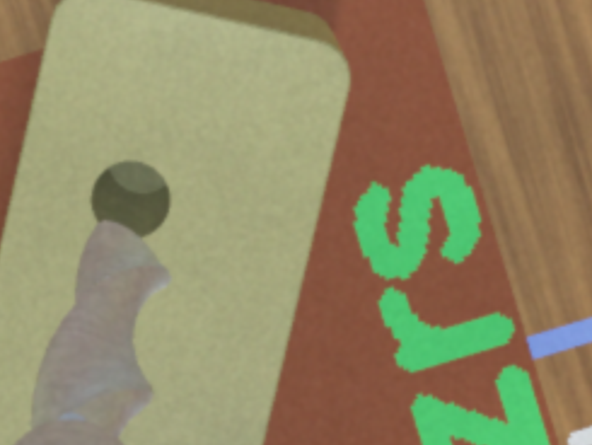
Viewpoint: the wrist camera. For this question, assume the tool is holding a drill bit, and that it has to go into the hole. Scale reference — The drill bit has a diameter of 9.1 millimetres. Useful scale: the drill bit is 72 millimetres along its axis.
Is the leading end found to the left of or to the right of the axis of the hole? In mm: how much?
1.5 mm right
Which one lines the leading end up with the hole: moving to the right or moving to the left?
left
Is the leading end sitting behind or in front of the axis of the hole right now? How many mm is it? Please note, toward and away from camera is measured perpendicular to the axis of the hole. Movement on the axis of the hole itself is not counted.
3.3 mm in front
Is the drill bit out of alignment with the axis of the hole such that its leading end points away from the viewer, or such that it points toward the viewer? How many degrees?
0 degrees
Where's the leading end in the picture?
[129, 254]
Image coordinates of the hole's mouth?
[130, 200]
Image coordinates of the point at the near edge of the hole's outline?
[141, 162]
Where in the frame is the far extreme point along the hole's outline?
[120, 237]
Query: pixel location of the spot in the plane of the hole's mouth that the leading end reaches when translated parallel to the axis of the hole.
[149, 177]
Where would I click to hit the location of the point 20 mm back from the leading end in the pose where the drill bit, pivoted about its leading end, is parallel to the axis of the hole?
[106, 344]
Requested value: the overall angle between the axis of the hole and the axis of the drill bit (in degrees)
0
